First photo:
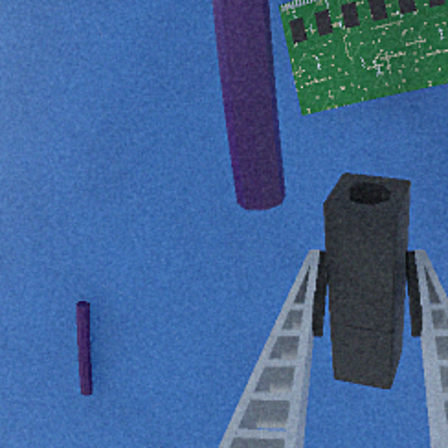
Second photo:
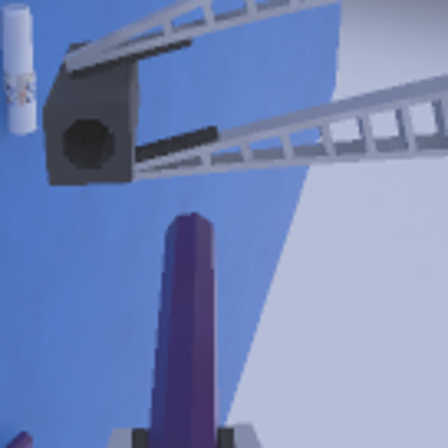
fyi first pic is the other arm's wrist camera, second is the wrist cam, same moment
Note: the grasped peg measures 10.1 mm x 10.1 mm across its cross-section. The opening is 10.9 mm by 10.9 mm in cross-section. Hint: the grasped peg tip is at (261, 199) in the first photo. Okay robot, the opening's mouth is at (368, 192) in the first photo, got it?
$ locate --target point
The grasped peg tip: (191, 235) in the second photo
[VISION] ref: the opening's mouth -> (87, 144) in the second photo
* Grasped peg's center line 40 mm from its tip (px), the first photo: (241, 15)
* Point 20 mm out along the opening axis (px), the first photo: (368, 117)
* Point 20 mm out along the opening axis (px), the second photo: (80, 176)
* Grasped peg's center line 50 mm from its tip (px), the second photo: (186, 362)
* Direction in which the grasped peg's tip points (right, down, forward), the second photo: [0.00, -0.58, 0.81]
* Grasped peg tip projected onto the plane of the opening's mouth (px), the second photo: (190, 221)
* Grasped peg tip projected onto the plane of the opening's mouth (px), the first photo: (265, 227)
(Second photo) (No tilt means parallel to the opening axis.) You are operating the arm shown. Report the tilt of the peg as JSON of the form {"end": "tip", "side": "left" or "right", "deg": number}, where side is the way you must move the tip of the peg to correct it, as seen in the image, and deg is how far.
{"end": "tip", "side": "left", "deg": 2}
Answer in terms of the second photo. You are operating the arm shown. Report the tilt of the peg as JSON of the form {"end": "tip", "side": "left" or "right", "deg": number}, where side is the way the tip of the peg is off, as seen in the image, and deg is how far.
{"end": "tip", "side": "right", "deg": 2}
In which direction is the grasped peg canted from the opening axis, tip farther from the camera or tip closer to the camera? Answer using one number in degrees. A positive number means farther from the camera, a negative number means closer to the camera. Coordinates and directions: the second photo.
-2
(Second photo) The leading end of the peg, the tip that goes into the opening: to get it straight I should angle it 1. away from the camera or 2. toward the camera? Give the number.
1
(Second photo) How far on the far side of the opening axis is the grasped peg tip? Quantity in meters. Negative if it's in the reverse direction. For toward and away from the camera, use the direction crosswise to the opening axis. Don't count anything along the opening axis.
0.0164
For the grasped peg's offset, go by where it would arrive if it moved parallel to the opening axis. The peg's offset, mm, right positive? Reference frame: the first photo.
-25.0 mm
